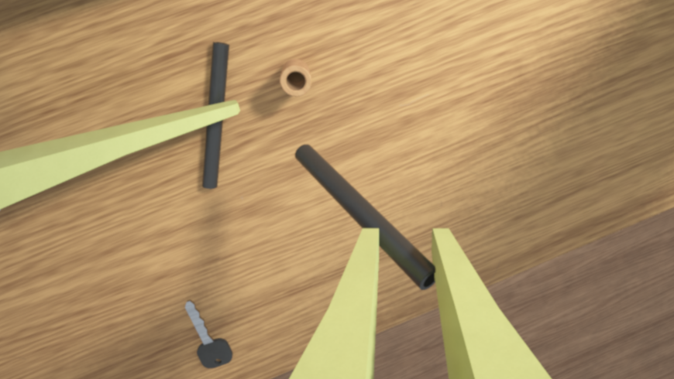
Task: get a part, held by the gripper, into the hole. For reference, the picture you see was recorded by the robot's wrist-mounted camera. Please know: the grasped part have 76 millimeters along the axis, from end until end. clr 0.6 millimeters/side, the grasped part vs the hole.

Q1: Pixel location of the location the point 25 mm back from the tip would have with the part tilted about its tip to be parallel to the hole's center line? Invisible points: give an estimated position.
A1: (305, 174)
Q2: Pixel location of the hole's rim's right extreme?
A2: (305, 81)
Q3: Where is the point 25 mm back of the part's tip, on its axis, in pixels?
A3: (337, 186)
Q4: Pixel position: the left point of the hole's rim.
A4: (286, 81)
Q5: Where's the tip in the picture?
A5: (303, 152)
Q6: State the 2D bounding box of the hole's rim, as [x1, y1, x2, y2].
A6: [286, 71, 305, 90]
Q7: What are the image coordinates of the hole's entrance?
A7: (295, 81)
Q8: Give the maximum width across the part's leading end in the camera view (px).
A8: 20
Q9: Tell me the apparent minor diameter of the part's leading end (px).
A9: 15
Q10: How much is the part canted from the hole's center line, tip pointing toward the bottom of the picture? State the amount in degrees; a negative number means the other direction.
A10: -15.7
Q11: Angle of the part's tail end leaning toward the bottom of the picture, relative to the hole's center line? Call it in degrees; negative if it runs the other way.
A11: 15.7
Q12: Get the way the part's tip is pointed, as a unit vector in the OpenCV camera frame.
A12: [-0.60, -0.51, 0.62]
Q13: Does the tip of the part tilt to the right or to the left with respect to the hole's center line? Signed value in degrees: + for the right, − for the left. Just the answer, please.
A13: -26.5
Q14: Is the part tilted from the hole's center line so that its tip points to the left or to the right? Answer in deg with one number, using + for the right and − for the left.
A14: -26.5
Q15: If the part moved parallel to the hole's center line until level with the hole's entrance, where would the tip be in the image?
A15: (302, 125)
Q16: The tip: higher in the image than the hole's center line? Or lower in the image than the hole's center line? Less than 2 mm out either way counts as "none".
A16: Lower
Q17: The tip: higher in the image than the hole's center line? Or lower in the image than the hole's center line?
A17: Lower
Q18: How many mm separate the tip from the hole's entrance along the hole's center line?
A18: Can't tell exactly from nearly end-on: about 30 to 53 mm. A side view would settle it.
